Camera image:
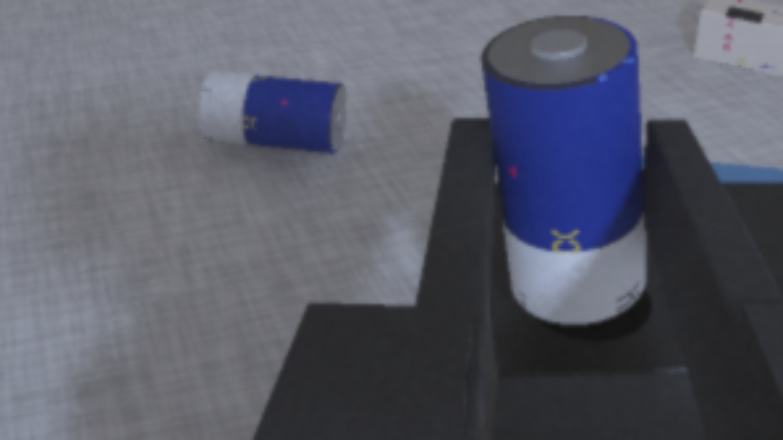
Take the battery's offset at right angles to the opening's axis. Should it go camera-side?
No.

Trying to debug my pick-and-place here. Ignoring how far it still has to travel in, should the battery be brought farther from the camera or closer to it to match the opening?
Farther

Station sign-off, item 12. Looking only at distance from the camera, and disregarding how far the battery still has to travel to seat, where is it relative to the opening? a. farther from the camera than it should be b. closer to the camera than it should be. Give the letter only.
b

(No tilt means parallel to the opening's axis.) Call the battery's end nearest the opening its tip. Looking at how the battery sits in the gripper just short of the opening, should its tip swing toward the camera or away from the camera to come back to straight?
Its tip should swing 5° toward the camera.

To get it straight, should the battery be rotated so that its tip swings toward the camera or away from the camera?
Toward the camera

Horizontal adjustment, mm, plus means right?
3 mm

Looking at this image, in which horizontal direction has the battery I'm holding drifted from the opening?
To the left.

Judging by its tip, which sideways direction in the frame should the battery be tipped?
Left

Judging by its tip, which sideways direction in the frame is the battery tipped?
Right

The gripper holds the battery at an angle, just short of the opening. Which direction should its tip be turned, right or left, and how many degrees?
Left, 9 degrees
